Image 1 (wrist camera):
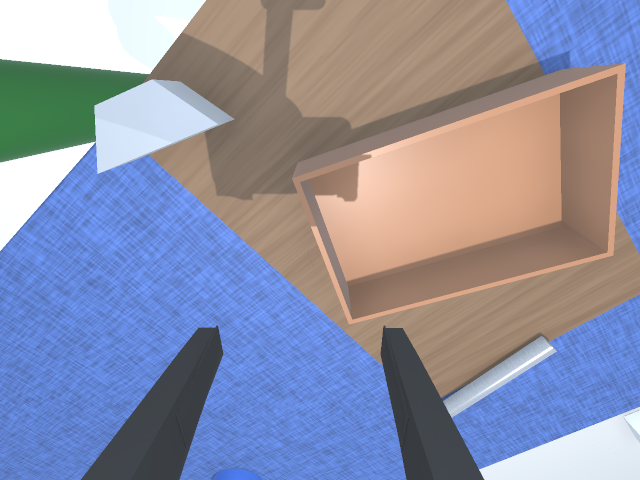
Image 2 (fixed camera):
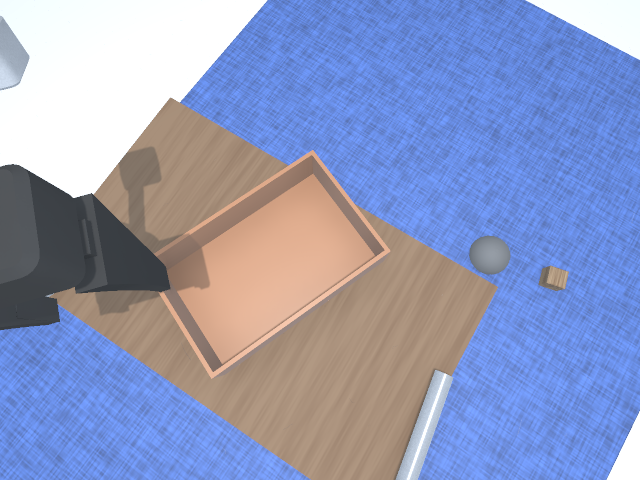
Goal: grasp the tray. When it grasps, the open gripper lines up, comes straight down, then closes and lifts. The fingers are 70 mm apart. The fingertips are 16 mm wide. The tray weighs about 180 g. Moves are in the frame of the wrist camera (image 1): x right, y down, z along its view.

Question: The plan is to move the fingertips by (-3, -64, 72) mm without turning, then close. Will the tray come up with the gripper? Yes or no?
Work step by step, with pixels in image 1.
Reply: Open fingertips: (251, 209) and (356, 208)
Their height above the table: 54 mm
Way in: clear.
Between the pads: nothing. They close 3 mm short of it.
Answer: No

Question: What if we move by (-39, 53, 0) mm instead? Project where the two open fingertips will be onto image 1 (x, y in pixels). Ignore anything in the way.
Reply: (131, 462) and (291, 463)

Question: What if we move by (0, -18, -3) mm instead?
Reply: (219, 299) and (383, 299)

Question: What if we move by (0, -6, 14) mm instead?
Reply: (230, 317) and (375, 317)

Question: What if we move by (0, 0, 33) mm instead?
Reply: (240, 320) and (369, 320)
